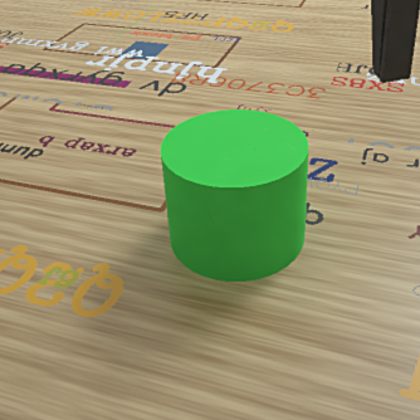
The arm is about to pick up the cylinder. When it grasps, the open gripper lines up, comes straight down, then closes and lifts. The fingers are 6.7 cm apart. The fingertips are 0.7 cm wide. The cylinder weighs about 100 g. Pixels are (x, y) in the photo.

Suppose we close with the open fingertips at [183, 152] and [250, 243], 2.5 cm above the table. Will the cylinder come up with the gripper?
Yes.
